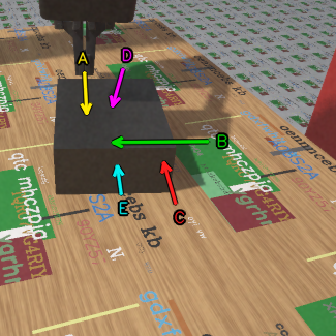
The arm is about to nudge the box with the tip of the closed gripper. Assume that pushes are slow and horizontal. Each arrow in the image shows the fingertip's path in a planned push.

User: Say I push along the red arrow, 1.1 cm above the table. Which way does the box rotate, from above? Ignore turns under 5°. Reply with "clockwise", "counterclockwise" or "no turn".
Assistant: counterclockwise
